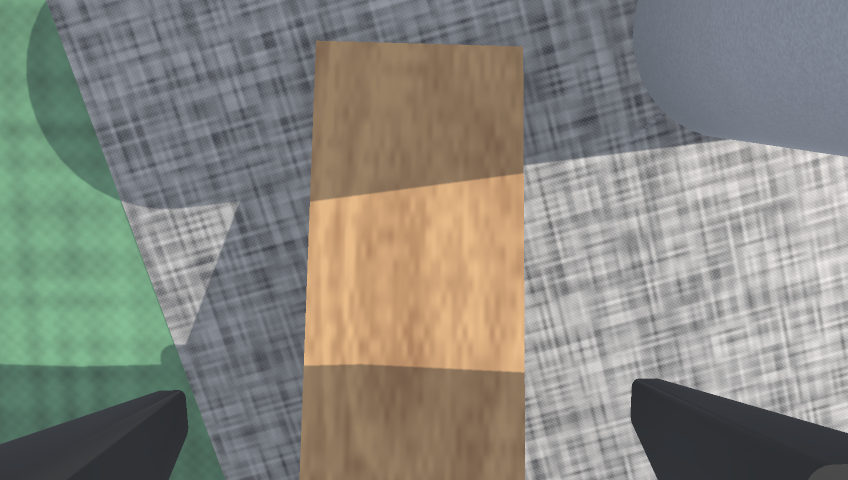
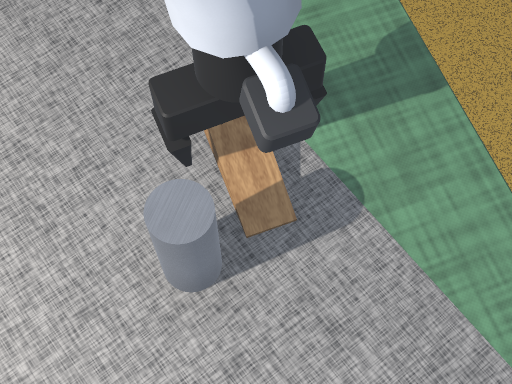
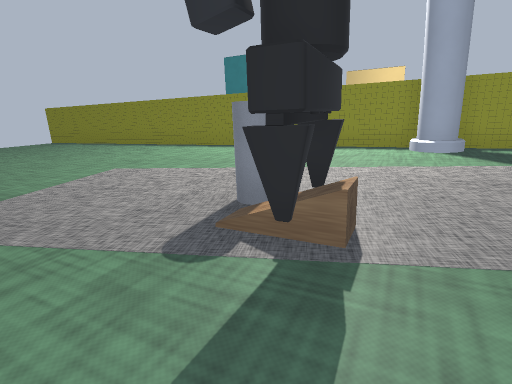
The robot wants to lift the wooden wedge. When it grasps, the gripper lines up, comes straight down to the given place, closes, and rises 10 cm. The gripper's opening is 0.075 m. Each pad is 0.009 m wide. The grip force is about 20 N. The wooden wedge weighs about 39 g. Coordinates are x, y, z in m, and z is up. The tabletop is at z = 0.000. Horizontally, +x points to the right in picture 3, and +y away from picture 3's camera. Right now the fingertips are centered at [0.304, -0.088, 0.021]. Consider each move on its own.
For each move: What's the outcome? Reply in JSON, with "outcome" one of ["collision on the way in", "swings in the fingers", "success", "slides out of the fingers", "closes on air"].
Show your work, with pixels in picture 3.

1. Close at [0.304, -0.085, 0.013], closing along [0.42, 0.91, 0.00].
Open fingertips: [284, 230] and [316, 196]
Their height above the table: 0.013 m
Way in: clear.
The fingers overlap it by 0.013 m from their tips.
Width at the pads: 0.036 m
Once gripped, the pads press on it head-on.
Weight: about 39 g
Center of mass: [301, 212], 0.001 m horizontally from the middle of where it's gripped
The pads can hold that.
Answer: {"outcome": "success"}

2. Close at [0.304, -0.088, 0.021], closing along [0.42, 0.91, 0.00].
Open fingertips: [284, 219] and [317, 187]
Their height above the table: 0.021 m
Way in: clear.
The fingers overlap it by 0.006 m from their tips.
Width at the pads: 0.036 m
Once gripped, the pads press on it head-on.
Weight: about 39 g
Center of mass: [301, 212], 0.002 m horizontally from the middle of where it's gripped
The pads can hold that.
Answer: {"outcome": "success"}

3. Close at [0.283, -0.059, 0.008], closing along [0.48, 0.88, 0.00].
Open fingertips: [245, 223] and [288, 195]
Their height above the table: 0.008 m
Way in: a finger hits the solid steel cylinder at [274, 100].
Answer: {"outcome": "collision on the way in"}

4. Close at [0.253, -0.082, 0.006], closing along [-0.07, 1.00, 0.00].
Open fingertips: [229, 205] and [226, 243]
Their height above the table: 0.006 m
Way in: clear.
The fingers overlap it by 0.002 m from their tips.
They meet a corner or a slope.
That's too steep for friction to hold.
Answer: {"outcome": "slides out of the fingers"}

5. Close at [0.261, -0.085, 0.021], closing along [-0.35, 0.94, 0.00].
Open fingertips: [224, 189] and [258, 218]
Their height above the table: 0.021 m
Way in: clear.
Between the pads: nothing. They close 0.009 m short of it.
Answer: {"outcome": "closes on air"}

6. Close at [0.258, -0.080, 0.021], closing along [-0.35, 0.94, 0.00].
Open fingertips: [221, 188] and [253, 217]
Their height above the table: 0.021 m
Way in: clear.
Between the pads: nothing. They close 0.009 m short of it.
Answer: {"outcome": "closes on air"}
